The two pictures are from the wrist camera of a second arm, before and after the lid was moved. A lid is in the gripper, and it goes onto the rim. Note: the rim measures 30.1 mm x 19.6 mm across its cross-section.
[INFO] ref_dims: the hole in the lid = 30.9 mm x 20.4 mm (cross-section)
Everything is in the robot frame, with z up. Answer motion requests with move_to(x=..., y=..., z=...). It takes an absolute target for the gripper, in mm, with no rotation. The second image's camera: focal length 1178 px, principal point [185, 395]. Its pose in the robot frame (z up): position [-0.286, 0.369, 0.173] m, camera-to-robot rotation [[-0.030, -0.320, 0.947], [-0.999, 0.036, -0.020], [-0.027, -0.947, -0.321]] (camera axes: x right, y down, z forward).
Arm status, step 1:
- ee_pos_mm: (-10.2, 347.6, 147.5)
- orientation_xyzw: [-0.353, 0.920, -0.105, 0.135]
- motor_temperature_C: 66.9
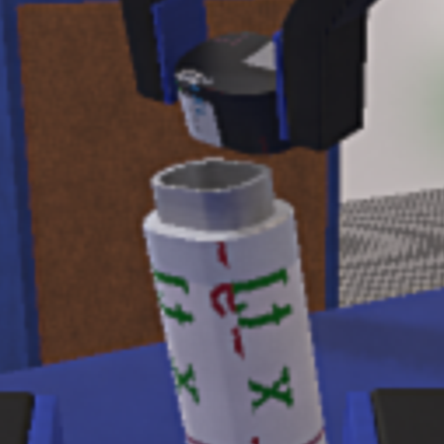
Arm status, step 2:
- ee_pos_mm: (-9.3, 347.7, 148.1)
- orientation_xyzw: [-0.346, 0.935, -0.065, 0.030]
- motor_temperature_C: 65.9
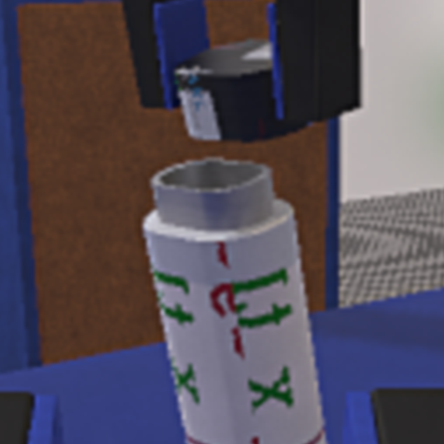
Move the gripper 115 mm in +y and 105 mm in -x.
move_to(x=-114.3, y=462.7, z=148.1)
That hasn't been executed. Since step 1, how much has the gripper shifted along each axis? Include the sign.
(0.9, 0.1, 0.6)
